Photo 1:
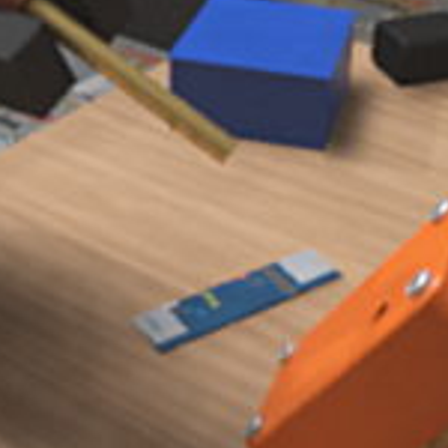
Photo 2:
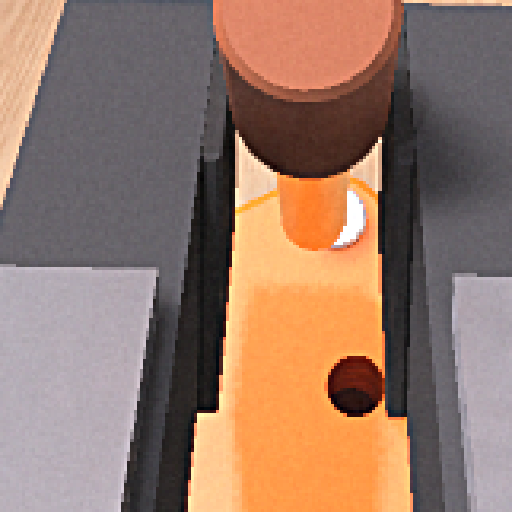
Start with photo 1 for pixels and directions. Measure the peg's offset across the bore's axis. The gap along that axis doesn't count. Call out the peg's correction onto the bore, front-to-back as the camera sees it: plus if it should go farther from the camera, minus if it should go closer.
+4.0 mm
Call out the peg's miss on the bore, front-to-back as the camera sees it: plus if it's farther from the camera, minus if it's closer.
-4.0 mm
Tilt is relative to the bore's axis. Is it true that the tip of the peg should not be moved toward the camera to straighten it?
Yes
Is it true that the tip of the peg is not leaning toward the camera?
No
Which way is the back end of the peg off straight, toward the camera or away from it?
Away from the camera, by 4°.
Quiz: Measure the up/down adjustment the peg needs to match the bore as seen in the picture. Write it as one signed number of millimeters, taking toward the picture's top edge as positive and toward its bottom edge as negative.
-7.1 mm
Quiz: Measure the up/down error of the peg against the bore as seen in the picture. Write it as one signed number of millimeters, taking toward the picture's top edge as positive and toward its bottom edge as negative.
+7.1 mm
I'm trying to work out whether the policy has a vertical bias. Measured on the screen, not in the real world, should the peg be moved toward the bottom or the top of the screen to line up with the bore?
Bottom
